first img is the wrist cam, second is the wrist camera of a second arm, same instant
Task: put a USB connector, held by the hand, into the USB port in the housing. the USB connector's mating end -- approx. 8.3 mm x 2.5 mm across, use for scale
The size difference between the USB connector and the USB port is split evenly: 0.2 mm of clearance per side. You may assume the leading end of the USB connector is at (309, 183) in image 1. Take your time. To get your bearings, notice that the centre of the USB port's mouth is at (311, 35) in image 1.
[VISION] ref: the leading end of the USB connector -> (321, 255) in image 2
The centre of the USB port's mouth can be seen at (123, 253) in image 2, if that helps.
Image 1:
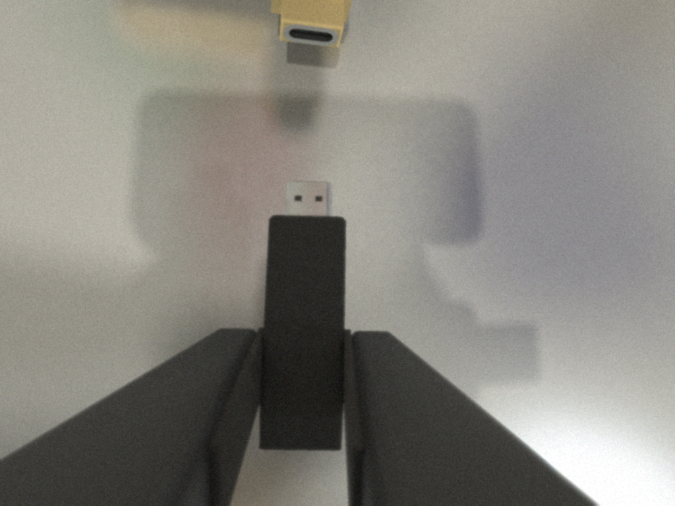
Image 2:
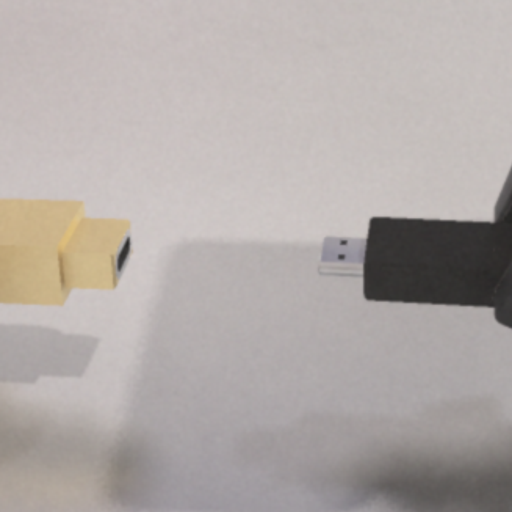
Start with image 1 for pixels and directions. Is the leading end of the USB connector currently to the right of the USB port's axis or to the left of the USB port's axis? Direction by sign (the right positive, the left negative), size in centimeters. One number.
0.04
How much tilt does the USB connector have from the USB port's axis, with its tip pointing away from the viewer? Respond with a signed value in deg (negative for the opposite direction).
-1
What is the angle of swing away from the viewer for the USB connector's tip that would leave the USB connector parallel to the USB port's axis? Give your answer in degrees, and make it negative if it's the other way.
1
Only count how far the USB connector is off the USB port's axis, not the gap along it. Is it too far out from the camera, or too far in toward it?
Too far in toward the camera, 0.8 mm.
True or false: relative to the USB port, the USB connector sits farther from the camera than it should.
False
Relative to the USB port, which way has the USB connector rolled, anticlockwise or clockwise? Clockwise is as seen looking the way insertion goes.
anticlockwise
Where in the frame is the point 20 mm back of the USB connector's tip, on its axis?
(305, 293)
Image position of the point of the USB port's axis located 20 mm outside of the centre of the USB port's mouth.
(308, 129)
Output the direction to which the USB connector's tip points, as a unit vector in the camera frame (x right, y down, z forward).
[0.02, -0.98, 0.19]
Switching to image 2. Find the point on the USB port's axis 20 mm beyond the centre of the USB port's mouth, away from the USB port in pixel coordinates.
(250, 258)
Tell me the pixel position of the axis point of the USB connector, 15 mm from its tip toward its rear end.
(419, 260)
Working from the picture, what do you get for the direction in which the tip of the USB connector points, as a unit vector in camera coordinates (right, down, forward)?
[-0.99, -0.04, 0.14]
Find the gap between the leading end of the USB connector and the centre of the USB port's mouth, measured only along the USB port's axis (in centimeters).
3.09
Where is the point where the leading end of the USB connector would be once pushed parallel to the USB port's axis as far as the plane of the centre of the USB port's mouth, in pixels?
(123, 248)
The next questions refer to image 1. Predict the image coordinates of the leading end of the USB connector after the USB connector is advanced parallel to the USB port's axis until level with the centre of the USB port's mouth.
(313, 32)
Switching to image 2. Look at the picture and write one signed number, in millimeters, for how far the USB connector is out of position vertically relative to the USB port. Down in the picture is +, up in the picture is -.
-0.8 mm
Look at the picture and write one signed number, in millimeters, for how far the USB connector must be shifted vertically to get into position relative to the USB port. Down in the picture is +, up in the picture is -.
+0.8 mm
